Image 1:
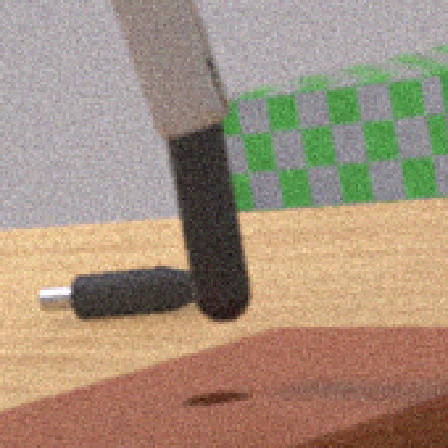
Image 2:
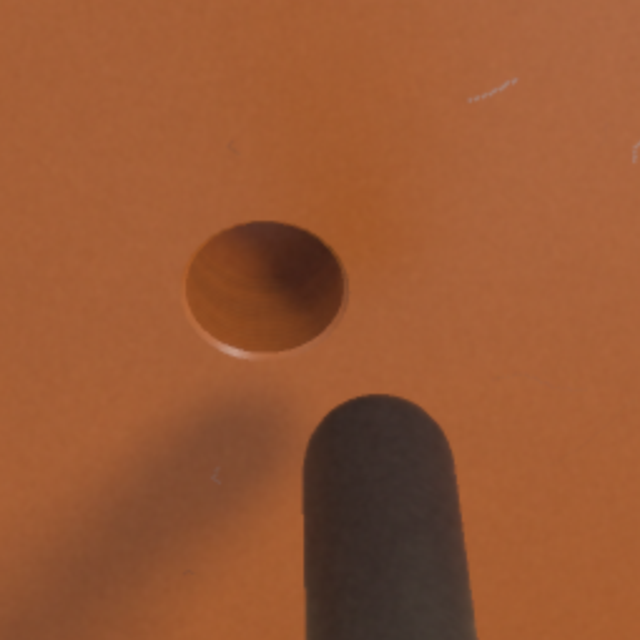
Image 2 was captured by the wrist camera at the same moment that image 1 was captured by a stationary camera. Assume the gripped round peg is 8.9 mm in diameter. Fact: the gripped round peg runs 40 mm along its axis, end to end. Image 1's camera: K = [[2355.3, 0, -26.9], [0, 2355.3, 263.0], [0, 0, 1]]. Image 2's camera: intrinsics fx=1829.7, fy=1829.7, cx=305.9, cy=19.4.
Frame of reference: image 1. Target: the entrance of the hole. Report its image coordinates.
(218, 397)
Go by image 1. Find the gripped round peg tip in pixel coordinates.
(227, 321)
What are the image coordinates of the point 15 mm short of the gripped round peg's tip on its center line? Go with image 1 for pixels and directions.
(210, 225)
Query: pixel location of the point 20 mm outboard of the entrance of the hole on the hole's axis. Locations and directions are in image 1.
(195, 266)
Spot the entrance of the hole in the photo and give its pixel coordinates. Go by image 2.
(264, 292)
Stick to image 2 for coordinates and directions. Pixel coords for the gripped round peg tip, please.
(375, 423)
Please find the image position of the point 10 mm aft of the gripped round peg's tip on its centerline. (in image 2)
(383, 538)
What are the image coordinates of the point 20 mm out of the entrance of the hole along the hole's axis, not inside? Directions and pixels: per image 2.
(263, 504)
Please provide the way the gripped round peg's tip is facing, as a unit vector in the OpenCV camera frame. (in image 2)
[-0.01, -0.44, 0.90]
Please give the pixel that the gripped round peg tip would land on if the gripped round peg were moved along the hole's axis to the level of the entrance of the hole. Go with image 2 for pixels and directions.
(367, 322)
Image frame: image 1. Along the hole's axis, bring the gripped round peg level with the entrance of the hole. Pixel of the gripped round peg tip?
(238, 387)
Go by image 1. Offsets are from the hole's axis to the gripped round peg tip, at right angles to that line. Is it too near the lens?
No
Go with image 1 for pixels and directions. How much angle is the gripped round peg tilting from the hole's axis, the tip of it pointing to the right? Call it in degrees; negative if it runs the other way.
0
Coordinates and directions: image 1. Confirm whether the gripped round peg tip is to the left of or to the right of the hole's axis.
right
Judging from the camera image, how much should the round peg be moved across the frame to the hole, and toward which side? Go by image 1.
3.3 mm toward the left
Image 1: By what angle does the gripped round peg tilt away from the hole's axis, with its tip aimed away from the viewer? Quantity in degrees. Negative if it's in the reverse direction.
0
